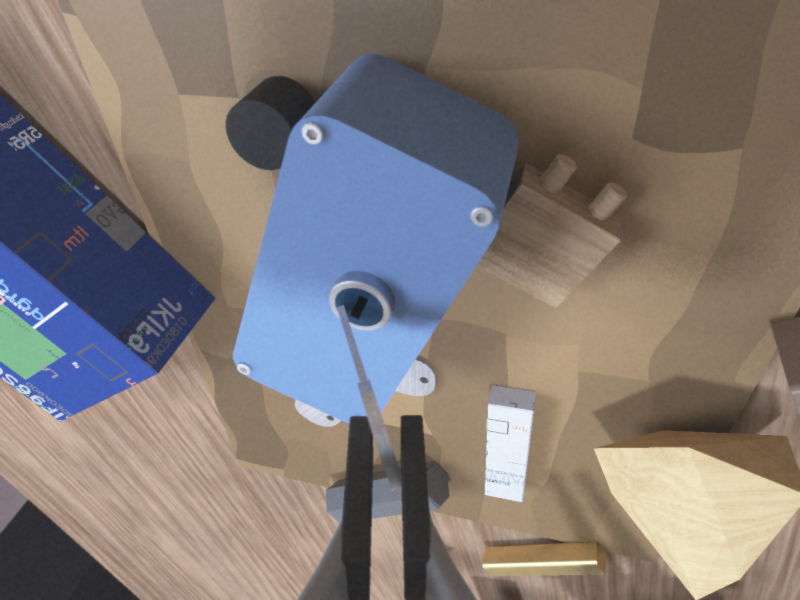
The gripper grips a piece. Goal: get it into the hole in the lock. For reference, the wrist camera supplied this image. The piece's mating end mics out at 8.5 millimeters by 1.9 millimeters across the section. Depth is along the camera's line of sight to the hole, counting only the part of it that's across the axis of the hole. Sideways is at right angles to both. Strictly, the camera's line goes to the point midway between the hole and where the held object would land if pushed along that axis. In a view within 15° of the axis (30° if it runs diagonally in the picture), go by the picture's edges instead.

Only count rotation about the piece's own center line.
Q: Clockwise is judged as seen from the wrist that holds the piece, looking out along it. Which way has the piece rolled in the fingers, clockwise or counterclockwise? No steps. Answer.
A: counterclockwise
